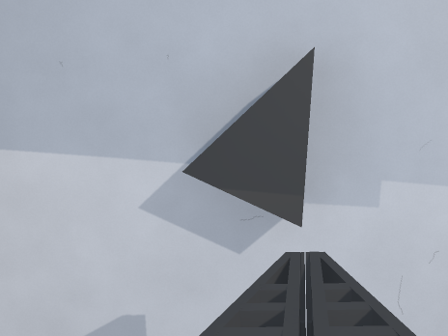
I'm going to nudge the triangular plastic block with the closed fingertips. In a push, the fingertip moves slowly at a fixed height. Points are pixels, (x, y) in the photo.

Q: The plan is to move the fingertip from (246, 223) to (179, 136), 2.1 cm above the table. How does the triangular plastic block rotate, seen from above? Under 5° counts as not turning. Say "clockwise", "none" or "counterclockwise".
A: clockwise
